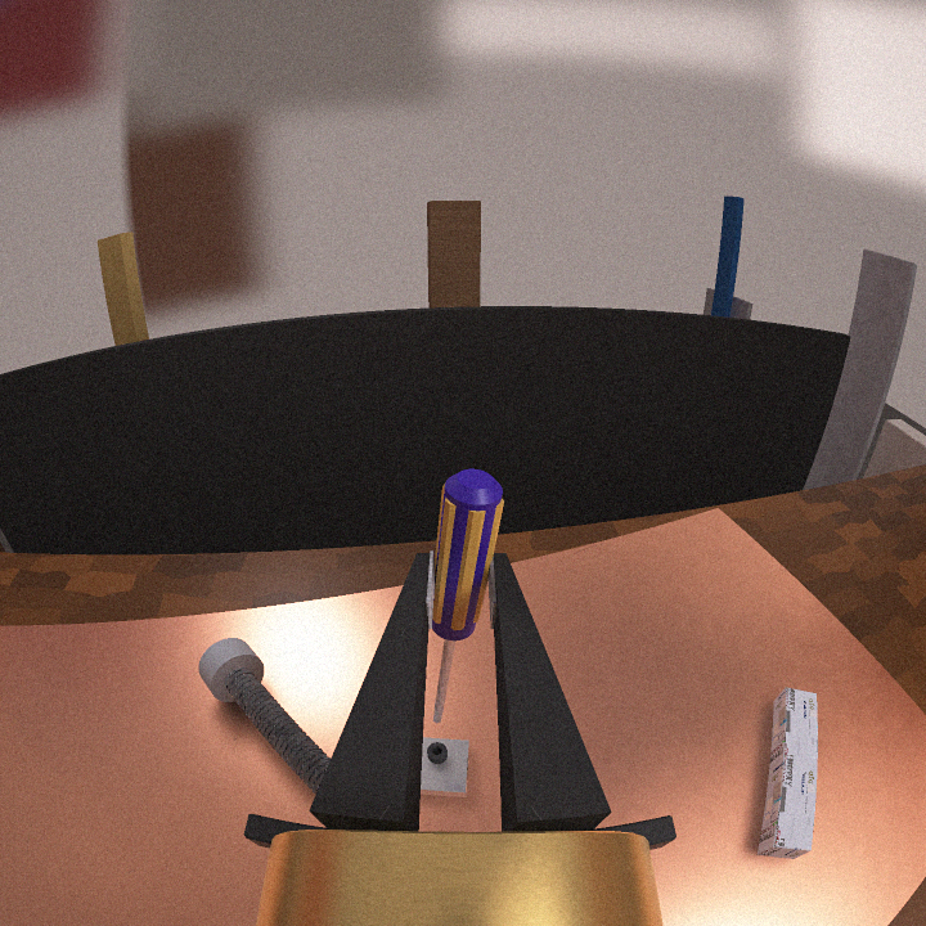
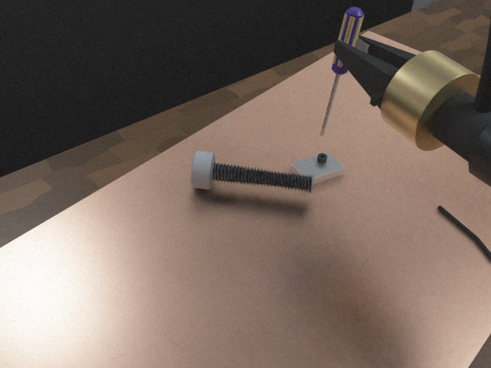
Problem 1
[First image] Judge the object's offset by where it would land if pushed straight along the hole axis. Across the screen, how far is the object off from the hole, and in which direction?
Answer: 1 mm to the right
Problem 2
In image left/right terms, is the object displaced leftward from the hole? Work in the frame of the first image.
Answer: No
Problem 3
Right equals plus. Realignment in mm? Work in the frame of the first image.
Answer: -1 mm
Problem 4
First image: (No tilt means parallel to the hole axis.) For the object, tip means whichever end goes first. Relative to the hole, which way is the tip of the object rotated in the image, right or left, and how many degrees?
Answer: Left, 6 degrees
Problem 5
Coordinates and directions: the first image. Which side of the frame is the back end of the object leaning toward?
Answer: Right
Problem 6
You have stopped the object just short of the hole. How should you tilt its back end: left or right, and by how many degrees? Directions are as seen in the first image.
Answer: Left, 6°
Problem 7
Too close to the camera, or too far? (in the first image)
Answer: Too far.
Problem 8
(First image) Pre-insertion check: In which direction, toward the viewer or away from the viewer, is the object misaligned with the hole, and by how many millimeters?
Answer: Away from the viewer, 7 mm
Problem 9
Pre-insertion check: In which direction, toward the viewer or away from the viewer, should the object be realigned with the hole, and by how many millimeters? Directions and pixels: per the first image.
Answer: Toward the viewer, 7 mm
